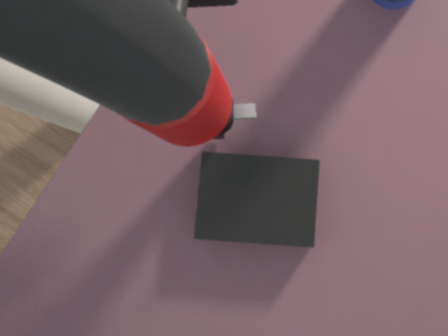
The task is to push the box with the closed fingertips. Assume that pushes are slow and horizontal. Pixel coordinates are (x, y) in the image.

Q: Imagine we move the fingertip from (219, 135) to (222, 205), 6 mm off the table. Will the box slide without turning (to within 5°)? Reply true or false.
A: false
